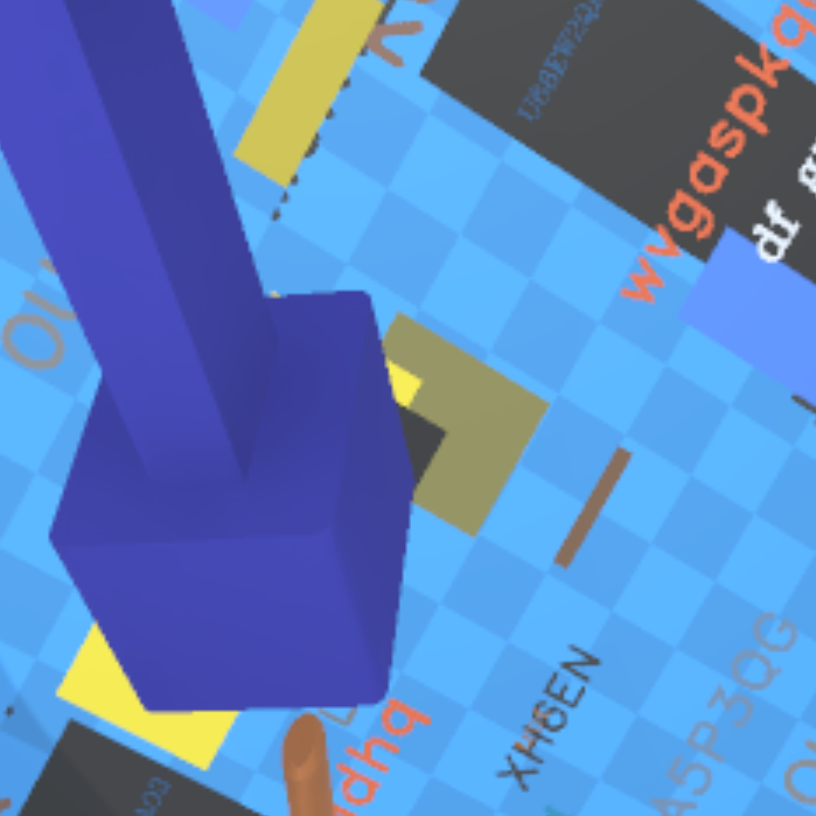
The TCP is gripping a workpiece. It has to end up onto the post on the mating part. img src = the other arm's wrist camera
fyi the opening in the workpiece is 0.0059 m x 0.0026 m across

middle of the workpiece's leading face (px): [286, 589]
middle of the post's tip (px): [302, 739]
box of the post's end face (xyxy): [289, 712, 315, 767]
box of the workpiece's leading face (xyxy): [140, 474, 417, 717]
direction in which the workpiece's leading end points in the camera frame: [0.13, 0.59, 0.80]
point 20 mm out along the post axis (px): [253, 382]
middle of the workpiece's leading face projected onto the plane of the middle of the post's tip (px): [304, 725]
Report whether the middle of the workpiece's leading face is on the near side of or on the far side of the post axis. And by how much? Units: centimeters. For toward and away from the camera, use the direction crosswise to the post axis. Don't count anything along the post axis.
0.11 cm to the far side
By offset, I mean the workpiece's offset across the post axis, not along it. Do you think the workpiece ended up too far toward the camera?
No
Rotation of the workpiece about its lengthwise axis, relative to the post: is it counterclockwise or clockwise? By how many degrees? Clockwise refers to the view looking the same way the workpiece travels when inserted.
5° clockwise
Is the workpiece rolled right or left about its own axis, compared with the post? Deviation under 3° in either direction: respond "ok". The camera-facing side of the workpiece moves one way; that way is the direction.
left
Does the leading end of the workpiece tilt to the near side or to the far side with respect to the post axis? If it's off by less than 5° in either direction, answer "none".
far side
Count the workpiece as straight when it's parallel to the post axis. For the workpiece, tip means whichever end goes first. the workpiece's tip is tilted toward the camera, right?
no
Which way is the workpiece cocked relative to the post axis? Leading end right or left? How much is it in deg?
9° right
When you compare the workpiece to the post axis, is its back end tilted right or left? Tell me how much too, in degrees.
9° left
